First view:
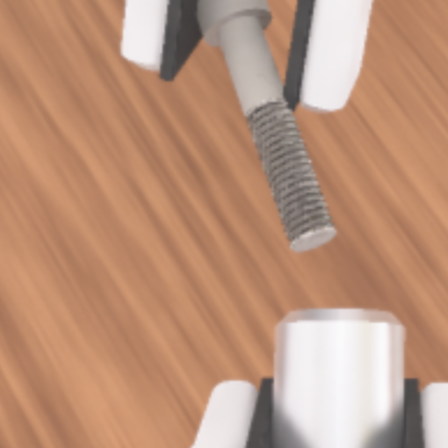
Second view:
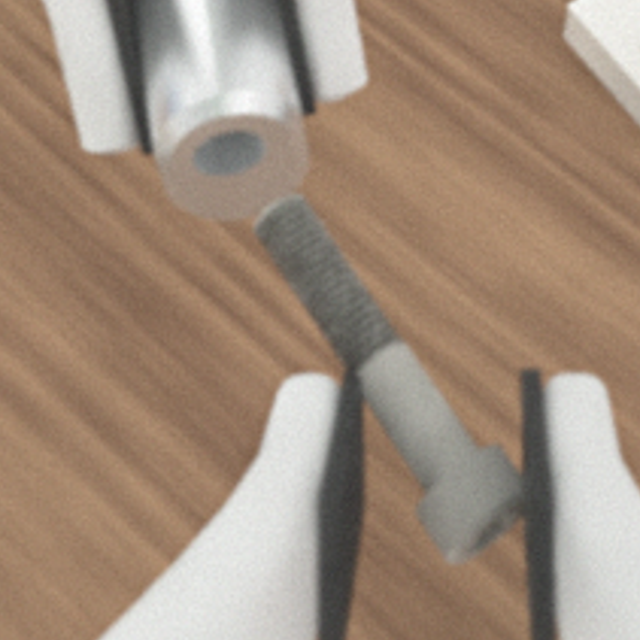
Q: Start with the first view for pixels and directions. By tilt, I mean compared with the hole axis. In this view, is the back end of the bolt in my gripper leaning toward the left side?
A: Yes
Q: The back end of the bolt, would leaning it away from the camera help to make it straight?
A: No
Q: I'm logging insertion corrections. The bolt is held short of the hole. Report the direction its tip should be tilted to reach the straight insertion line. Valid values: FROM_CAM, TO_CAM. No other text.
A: FROM_CAM
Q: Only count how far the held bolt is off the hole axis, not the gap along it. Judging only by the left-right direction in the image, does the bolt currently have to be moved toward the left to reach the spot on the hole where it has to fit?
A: No
